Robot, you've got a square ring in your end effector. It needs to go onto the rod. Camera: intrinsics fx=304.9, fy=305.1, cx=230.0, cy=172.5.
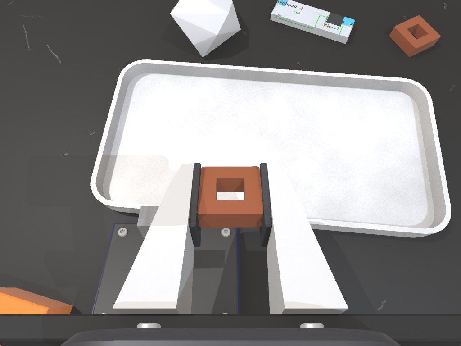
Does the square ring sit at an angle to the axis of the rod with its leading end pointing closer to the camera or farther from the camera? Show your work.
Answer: Leading end at [230, 202]
10 mm back along its center line: [230, 184]
If it were straight, that would be at [230, 187]
The difference has a component of 2.9 px farther from the camera
At about 2.56 px/mm, that's 2.9 / 2.56 = 1.1 mm
Its rear end leans asin(1.1 / 10) = 6° that way, so its leading end points closer to the camera
So: Closer

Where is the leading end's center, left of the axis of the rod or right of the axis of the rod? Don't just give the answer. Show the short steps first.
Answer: Leading end at [230, 202], rod at [150, 215]
Gap along the axis ≈ 2.7 mm
Pushed straight on, it lands at [230, 206]
Its miss has a component of 80.5 px right
Scale that way ≈ 2.82 px/mm
Offset = 80.5 / 2.82 = 28.5 mm
So: Right

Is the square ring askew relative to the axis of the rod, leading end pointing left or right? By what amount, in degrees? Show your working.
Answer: Leading end at [230, 202]
10 mm back along its center line: [230, 184]
If it were straight, that would be at [230, 187]
The difference has a component of 0.7 px right
At about 3.0 px/mm, that's 0.7 / 3.0 = 0.2 mm
Its rear end leans asin(0.2 / 10) = 1° that way, so its leading end points left
So: Left, 1 degree

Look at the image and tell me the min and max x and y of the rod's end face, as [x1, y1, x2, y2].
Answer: [136, 205, 162, 225]

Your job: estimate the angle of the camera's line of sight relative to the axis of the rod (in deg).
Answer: 31 degrees
